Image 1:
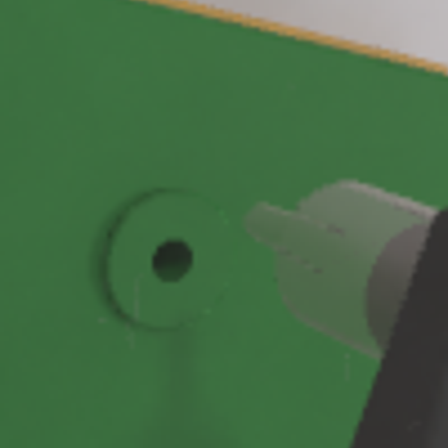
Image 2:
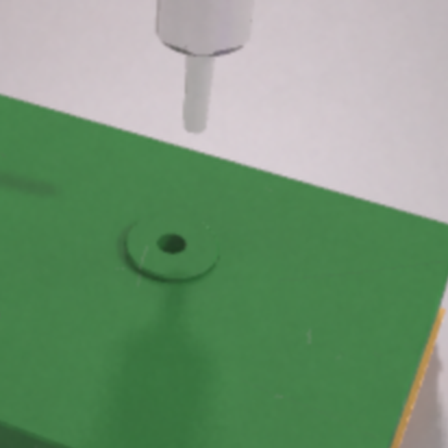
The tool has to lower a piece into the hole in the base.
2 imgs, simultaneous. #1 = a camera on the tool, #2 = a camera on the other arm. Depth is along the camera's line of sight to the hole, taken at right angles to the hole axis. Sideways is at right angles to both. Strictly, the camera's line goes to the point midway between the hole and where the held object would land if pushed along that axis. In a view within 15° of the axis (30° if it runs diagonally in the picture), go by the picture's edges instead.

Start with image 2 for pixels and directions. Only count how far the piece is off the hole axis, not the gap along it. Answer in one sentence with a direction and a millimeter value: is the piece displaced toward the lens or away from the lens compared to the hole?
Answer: It is displaced 8 mm away from the lens.

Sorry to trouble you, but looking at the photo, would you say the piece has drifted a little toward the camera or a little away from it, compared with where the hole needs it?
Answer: away

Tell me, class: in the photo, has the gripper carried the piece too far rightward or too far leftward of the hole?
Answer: It has carried it too far rightward.

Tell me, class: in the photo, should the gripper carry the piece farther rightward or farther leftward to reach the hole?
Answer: It should carry it farther leftward.

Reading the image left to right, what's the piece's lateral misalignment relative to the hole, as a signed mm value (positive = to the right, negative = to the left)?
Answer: +2 mm
